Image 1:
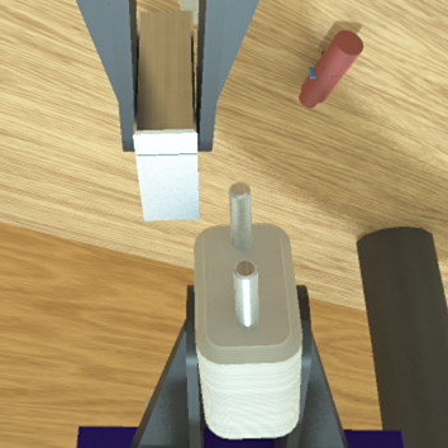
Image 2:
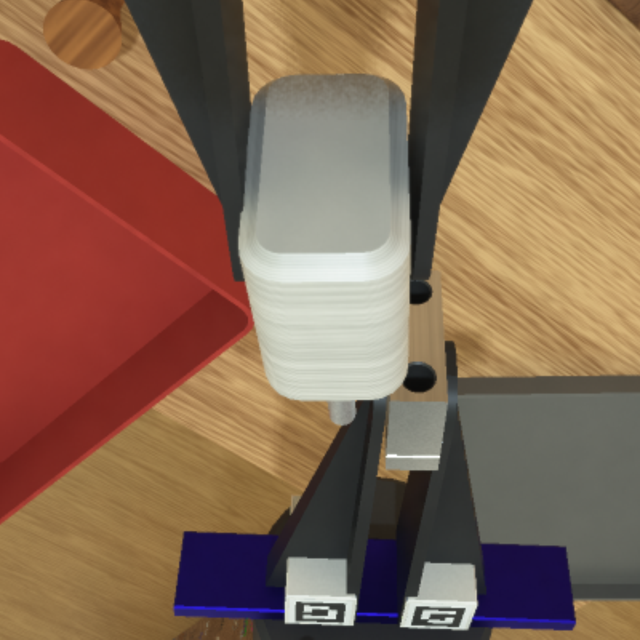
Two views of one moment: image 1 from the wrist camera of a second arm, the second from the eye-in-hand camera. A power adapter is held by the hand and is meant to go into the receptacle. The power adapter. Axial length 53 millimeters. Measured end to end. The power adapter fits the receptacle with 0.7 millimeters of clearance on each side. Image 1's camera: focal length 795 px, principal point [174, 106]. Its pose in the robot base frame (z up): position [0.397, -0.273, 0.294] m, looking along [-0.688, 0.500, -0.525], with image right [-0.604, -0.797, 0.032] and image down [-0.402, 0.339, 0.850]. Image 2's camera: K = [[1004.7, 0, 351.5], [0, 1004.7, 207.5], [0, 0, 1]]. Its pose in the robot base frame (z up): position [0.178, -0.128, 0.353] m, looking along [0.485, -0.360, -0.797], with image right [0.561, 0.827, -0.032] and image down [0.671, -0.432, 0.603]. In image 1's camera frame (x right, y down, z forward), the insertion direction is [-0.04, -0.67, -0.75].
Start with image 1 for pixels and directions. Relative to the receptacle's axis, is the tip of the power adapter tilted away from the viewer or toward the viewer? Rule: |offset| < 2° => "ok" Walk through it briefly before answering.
Tip at [242, 226]
50 mm back along its center line: [248, 363]
If it were straight, that would be at [237, 344]
The difference has a component of 20.3 px toward the viewer
At about 4.09 px/mm, that's 20.3 / 4.09 = 5.0 mm
Its tail end leans asin(5.0 / 50) = 6° that way, so its tip points away from the viewer
Final answer: Away

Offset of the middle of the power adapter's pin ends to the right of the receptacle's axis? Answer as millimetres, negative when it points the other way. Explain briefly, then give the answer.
Tip at [242, 226], receptacle at [171, 156]
Gap along the axis ≈ 7.3 mm
Pushed straight in, it lands at [243, 204]
Its miss has a component of 70.8 px to the right
Scale that way ≈ 5.36 px/mm
Offset = 70.8 / 5.36 = 13.2 mm
Final answer: +13.2

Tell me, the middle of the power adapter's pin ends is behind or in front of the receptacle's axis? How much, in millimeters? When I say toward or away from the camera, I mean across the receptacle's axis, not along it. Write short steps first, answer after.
Image 1: tip at [242, 226], receptacle at [171, 156]
Image 2: tip at [343, 361], receptacle at [416, 332]
Let g be the gap along the axis, d the offset away from image 1's camera, and s the offset to the right in image 1
s ≈ 13.2 mm
In image 1 it looks 14.2 mm out along the axis: 0.62 g - 0.78 d + 0.05 s = 14.2
In image 2 it looks -6.2 mm out along the axis: 0.59 g + 0.8 d - 0.1 s = -6.2
Solving: g = 7.3 mm, d = -11.5 mm
Final answer: 11.5 mm in front

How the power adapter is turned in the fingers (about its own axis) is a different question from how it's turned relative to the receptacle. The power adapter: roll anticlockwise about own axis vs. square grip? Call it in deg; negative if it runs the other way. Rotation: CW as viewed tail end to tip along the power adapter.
-2

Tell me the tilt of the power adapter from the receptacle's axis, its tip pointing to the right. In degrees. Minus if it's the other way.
-3

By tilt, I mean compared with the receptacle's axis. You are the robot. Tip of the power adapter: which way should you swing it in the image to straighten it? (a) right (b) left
a
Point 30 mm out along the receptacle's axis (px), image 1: [177, 240]
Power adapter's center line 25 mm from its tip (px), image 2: [336, 280]
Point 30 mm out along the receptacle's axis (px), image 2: [427, 221]
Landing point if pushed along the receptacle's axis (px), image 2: [343, 385]

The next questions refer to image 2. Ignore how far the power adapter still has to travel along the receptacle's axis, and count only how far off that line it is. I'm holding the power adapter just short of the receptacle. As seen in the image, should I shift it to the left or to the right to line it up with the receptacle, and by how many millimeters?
To the right, 12.4 mm

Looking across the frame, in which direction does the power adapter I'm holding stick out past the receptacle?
To the left.
